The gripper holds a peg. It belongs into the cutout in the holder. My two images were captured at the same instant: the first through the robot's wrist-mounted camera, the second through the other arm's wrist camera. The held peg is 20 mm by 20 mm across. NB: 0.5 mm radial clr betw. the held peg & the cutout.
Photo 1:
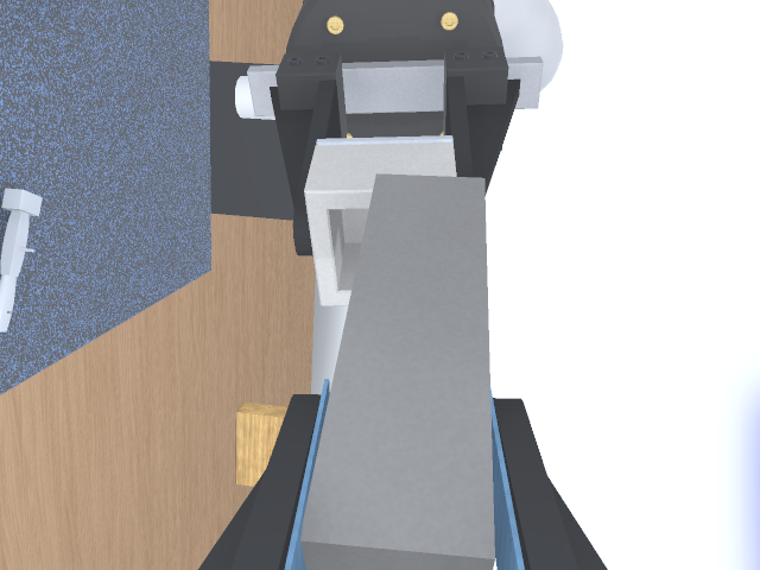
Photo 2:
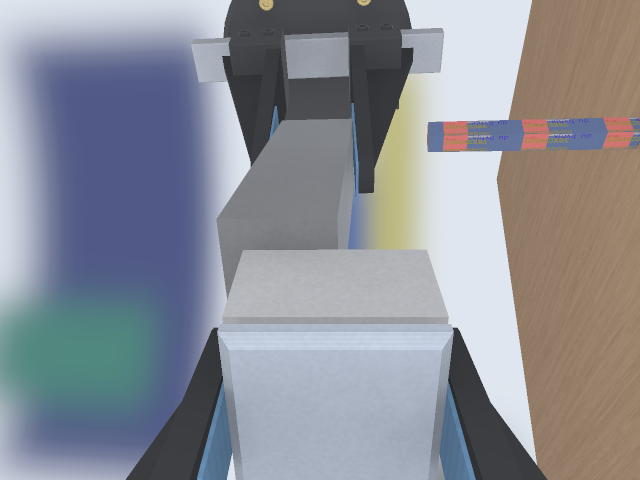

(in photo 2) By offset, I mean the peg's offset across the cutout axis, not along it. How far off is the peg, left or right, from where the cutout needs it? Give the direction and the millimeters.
10.0 mm left
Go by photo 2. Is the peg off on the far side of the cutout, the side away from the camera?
No
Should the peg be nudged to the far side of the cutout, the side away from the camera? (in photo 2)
Yes
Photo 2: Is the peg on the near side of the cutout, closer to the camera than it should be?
Yes
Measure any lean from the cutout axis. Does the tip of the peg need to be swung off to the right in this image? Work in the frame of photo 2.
Yes.
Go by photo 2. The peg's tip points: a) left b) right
a
